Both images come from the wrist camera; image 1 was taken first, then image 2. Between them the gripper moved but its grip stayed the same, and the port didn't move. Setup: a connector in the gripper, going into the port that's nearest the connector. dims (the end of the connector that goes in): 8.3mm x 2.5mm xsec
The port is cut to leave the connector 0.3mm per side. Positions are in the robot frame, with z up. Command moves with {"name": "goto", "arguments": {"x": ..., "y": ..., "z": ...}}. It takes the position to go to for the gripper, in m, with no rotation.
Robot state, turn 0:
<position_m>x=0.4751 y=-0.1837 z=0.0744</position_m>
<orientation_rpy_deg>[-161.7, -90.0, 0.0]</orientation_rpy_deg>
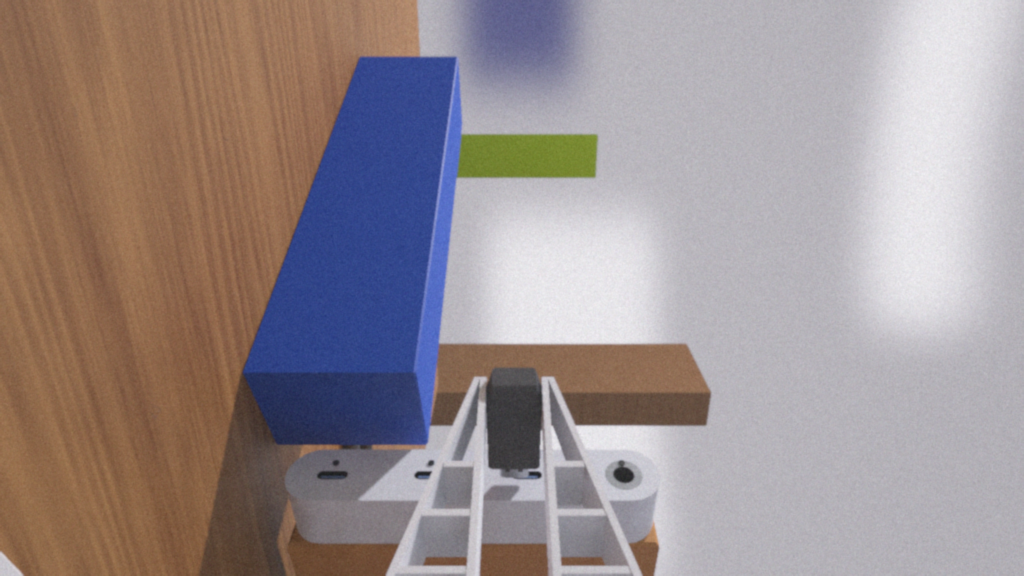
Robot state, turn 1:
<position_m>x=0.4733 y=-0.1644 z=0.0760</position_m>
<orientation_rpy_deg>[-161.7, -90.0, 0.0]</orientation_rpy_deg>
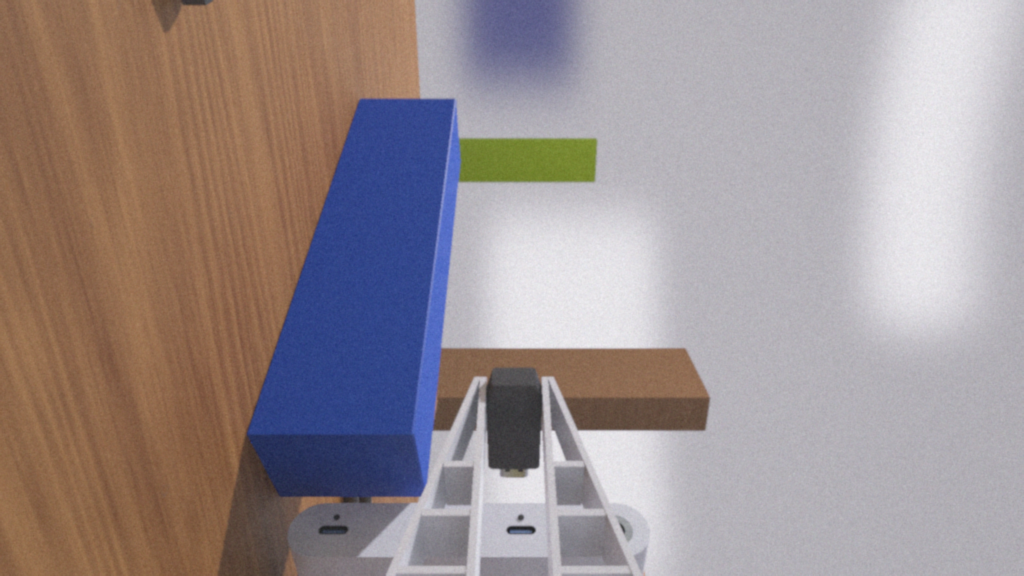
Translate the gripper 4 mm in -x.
{"name": "goto", "arguments": {"x": 0.4693, "y": -0.1644, "z": 0.0760}}
